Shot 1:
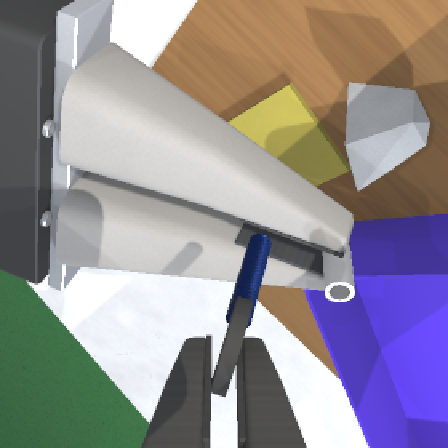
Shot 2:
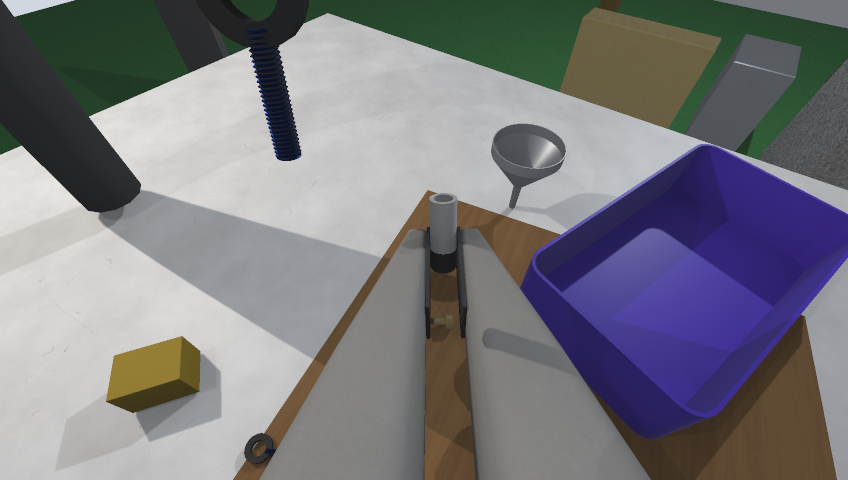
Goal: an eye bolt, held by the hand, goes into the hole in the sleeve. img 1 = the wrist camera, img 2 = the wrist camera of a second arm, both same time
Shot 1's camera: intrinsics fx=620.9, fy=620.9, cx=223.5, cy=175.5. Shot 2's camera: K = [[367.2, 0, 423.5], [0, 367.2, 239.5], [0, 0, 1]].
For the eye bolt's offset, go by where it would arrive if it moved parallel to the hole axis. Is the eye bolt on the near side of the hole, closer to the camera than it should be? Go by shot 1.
Yes

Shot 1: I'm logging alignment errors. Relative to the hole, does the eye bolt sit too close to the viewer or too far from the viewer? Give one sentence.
It sits too close to the viewer.

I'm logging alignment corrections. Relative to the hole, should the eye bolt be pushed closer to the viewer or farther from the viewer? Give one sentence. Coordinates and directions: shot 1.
It should be pushed farther from the viewer.

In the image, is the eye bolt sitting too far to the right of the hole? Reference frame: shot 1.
No

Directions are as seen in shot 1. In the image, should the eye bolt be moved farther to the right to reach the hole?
Yes

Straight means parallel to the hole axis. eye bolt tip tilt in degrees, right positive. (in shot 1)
8

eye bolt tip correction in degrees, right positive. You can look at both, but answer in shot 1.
-8

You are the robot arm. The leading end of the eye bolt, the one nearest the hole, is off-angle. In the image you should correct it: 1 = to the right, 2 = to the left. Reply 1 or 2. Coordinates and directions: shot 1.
2
